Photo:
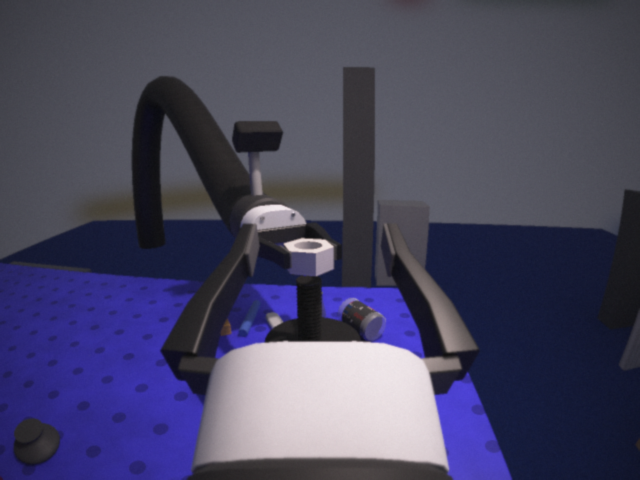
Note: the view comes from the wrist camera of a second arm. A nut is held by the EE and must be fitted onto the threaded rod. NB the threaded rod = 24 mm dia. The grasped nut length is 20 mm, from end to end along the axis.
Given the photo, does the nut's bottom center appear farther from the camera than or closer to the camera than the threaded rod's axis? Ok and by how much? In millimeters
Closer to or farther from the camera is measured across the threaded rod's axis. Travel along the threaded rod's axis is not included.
Can't tell exactly from this view: probably between 7.0 mm closer and 3.0 mm farther. I'd look again from closer, or from another side.
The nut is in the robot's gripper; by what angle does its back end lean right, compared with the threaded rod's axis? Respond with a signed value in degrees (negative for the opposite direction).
0.4
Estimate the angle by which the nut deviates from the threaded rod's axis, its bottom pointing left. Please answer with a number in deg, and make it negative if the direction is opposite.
0.4
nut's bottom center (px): [308, 267]
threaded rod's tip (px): [308, 279]
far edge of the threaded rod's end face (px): [308, 274]
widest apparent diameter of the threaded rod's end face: 24 px
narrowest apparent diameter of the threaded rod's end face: 9 px
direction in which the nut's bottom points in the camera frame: [0.00, 0.96, 0.28]
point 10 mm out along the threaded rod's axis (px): [308, 268]
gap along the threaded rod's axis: 11.1 mm
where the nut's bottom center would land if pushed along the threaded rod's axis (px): [308, 279]
